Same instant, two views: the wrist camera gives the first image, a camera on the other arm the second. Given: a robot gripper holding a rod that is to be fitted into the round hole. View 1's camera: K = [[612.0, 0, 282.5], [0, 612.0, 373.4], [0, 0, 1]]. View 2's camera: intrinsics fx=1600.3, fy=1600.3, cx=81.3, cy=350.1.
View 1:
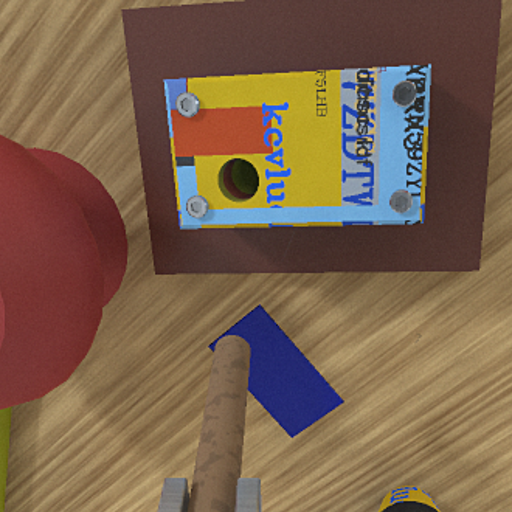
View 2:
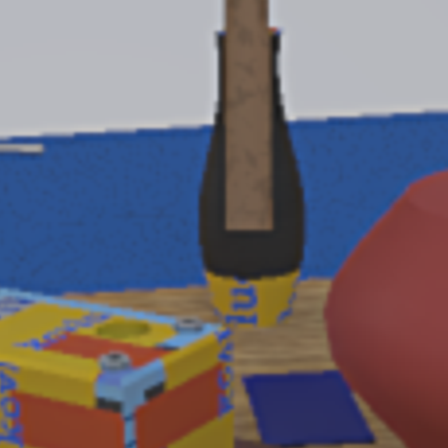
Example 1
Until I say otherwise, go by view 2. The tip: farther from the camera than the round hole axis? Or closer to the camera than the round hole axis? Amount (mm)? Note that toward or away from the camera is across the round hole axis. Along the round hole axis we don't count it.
31.2 mm farther

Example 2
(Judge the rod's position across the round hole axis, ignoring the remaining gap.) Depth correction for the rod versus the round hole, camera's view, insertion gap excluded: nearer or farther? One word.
nearer

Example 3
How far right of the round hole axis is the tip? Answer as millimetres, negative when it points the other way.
24.1

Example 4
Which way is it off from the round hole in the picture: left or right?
Right

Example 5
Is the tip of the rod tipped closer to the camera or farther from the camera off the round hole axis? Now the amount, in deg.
14° closer
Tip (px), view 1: (232, 350)
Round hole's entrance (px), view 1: (238, 180)
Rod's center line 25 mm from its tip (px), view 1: (224, 413)
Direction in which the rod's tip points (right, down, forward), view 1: [0.00, -0.57, 0.82]
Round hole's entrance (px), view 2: (123, 329)
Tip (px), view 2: (249, 229)
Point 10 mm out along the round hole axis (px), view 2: (121, 276)
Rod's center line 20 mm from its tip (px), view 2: (247, 126)
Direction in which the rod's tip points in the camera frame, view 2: [0.02, 1.00, 0.09]
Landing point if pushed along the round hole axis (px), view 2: (250, 276)
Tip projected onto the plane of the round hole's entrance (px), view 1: (240, 337)

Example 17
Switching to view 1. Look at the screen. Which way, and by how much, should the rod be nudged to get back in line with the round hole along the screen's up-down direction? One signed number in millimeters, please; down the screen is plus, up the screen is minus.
-39.4 mm

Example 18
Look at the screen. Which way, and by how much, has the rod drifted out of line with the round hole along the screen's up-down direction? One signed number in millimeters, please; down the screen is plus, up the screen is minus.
+39.4 mm
